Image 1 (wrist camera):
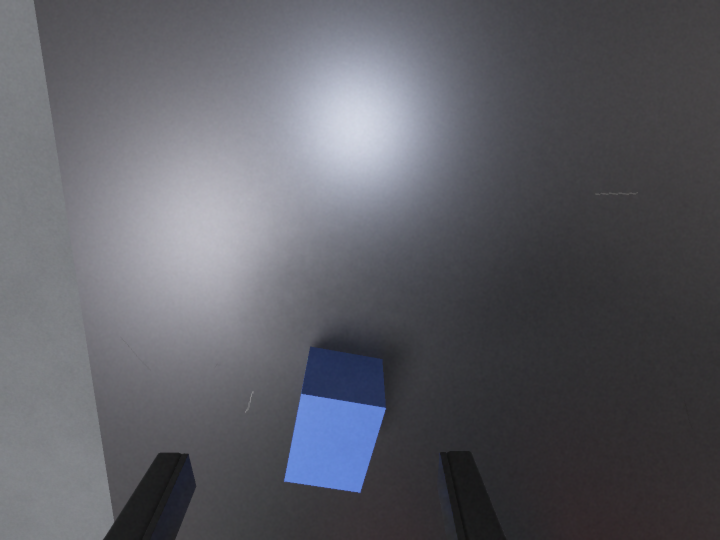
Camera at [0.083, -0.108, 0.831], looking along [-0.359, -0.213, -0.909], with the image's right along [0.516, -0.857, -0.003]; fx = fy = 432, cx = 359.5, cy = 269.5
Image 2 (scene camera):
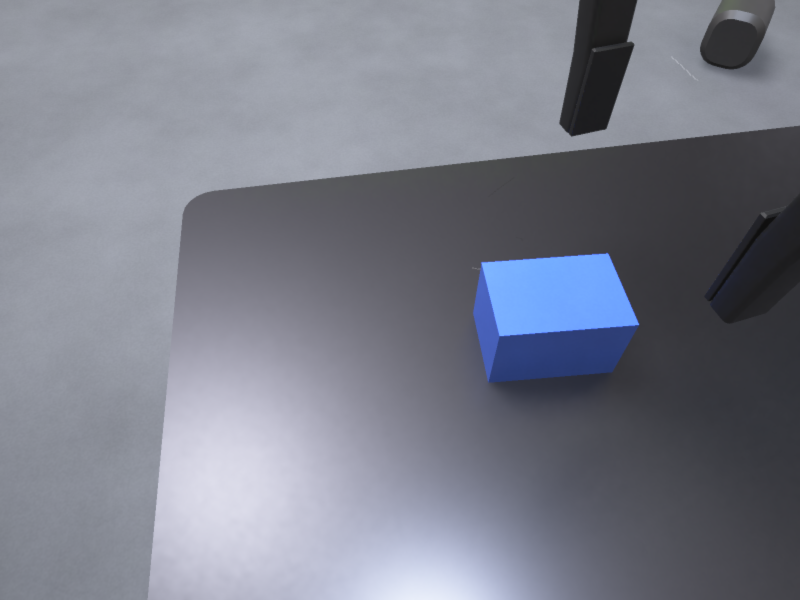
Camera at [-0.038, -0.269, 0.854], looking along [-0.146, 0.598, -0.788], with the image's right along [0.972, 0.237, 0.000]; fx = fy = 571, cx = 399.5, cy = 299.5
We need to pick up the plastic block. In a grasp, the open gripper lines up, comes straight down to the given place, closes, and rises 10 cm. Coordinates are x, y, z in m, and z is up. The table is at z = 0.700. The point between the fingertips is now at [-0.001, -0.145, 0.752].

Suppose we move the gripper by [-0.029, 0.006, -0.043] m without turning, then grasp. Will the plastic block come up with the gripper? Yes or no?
No

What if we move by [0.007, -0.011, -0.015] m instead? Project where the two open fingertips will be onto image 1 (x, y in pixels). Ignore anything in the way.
[256, 422] and [475, 421]

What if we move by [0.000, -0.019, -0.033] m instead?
[281, 408] and [468, 406]

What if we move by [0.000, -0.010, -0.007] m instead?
[238, 461] and [465, 459]

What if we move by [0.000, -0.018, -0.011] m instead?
[264, 461] and [482, 459]

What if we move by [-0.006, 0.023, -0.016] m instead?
[127, 403] and [347, 401]

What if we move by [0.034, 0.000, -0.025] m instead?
[271, 317] and [494, 316]
